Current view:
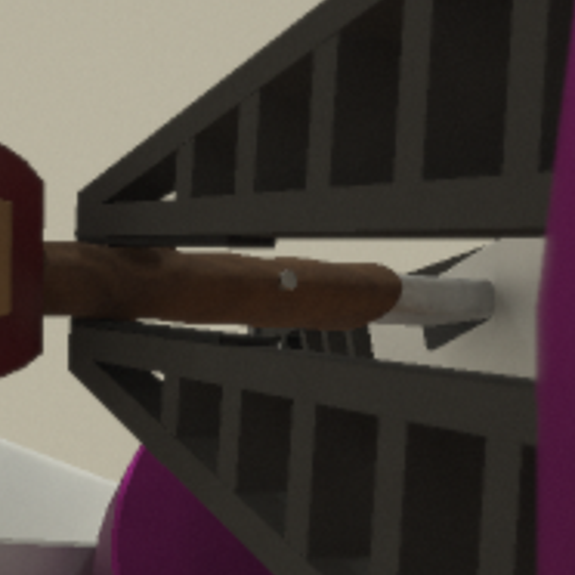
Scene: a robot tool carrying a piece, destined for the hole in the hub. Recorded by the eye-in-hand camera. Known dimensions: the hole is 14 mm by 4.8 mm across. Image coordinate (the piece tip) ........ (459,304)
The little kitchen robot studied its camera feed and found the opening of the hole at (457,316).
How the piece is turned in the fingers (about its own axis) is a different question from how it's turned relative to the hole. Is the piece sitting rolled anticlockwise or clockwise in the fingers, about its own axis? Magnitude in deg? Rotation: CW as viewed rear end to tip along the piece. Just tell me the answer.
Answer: Anticlockwise, 8°
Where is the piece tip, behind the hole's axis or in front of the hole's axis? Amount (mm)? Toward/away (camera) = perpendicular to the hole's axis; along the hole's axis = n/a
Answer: In front, 1 mm
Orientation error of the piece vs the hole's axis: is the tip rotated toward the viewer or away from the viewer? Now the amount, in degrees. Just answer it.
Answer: 0°
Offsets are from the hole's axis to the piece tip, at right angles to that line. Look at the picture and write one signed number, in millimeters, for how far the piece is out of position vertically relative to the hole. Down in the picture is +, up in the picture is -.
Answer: -2 mm
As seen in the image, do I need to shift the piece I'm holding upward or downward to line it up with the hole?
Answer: downward
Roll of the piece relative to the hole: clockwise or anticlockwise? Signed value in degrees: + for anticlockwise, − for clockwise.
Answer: -15
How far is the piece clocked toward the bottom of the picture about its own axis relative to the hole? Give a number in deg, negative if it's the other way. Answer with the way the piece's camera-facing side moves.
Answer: 15
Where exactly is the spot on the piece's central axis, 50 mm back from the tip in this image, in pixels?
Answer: (81,281)
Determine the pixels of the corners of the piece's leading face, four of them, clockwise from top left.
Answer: (427,291), (494,280), (495,317), (427,326)
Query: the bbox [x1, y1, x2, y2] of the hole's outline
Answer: [420, 277, 496, 354]
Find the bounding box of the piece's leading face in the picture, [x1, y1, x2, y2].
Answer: [427, 280, 495, 326]
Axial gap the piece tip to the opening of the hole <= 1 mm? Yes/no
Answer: Yes
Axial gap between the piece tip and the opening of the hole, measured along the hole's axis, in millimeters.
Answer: 0 mm
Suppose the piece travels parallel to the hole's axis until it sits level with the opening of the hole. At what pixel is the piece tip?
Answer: (460,304)
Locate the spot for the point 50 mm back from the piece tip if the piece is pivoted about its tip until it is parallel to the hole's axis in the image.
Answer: (81,281)
